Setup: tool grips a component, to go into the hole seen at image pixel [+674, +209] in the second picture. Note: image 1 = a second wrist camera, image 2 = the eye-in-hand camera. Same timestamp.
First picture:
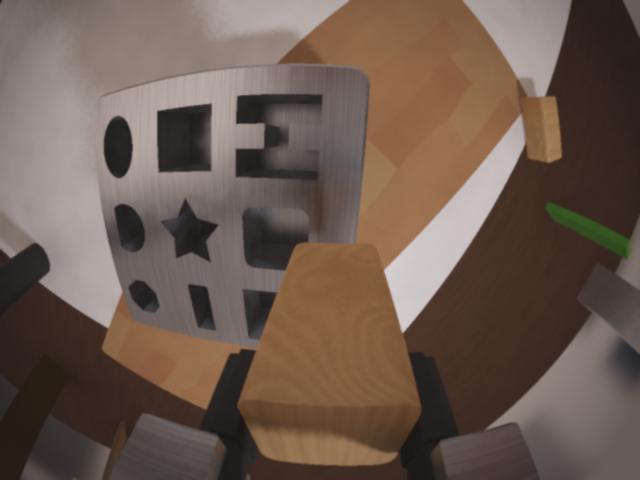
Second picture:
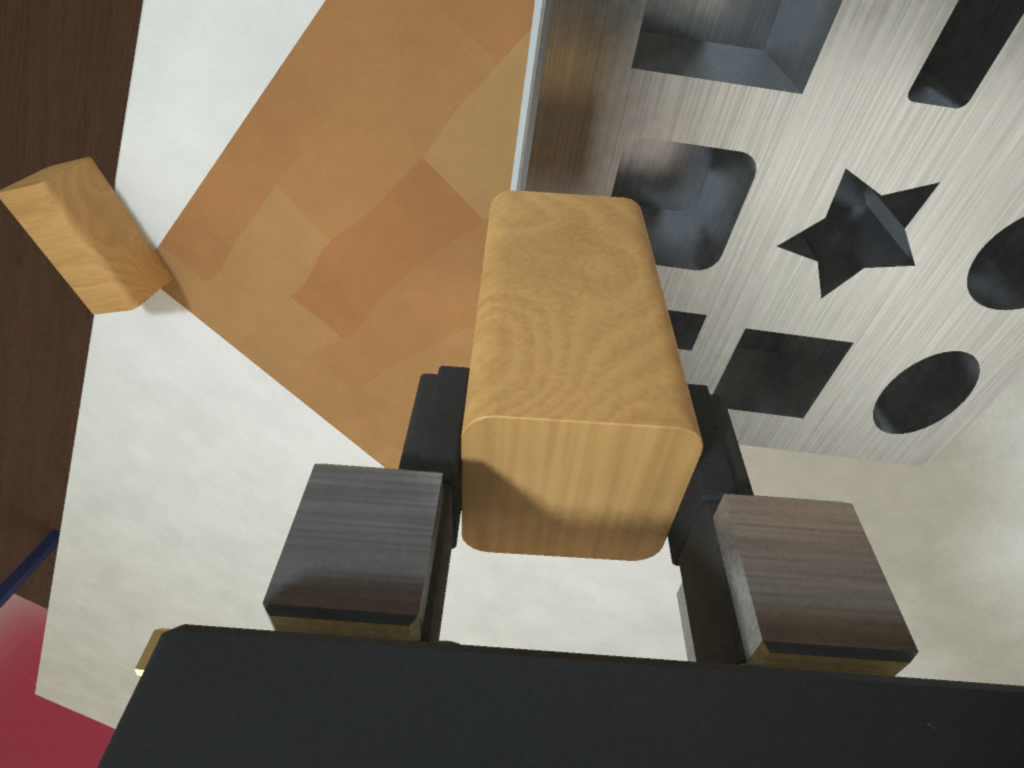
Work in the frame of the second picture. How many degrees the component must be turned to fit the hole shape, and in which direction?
4° clockwise
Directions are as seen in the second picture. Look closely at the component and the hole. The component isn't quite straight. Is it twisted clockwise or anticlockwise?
anticlockwise
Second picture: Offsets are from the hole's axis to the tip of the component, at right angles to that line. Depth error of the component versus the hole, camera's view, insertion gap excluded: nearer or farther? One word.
nearer
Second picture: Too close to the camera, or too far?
Too close.
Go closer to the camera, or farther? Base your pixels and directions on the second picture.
Farther.
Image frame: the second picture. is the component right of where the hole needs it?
no
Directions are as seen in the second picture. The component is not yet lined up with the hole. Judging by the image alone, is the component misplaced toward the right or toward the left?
Toward the left
